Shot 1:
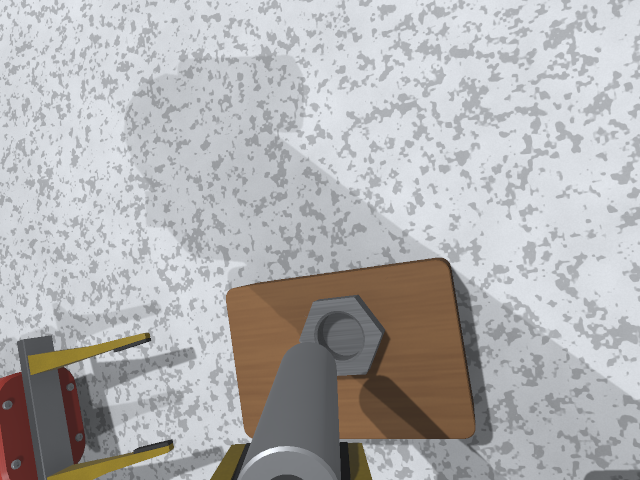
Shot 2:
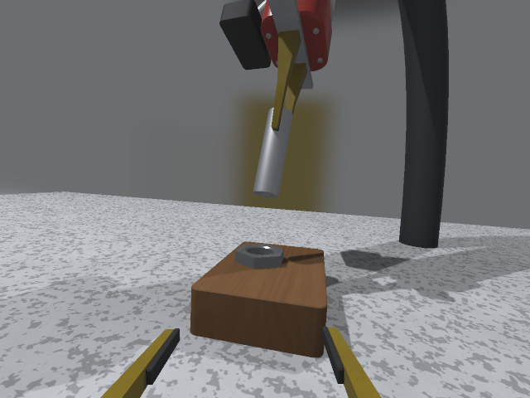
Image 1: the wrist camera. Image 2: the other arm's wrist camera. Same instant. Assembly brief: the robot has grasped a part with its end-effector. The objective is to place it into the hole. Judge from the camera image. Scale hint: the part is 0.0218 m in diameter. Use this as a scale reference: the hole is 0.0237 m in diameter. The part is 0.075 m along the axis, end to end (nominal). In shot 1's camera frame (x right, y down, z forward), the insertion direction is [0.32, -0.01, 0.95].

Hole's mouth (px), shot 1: (339, 337)
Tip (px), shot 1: (308, 370)
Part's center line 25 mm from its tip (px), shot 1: (304, 397)
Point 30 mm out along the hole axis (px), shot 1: (319, 353)
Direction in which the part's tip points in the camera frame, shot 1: [0.03, -0.03, 1.00]
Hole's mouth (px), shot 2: (260, 250)
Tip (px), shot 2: (265, 194)
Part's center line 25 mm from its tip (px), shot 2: (270, 166)
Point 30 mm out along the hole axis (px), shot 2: (262, 215)
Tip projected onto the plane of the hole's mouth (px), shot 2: (262, 249)
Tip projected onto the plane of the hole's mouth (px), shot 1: (342, 340)

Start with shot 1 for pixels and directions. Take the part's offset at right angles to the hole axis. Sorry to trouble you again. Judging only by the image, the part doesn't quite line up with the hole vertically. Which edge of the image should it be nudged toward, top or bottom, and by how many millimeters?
Top, 1.5 mm

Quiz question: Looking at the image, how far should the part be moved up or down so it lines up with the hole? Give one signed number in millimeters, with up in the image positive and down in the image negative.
+1.5 mm

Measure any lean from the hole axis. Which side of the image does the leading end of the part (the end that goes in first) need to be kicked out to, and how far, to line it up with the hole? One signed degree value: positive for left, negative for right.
-17°

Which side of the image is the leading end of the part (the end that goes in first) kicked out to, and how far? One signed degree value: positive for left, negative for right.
17°

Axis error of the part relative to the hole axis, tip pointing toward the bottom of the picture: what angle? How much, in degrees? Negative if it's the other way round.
-1
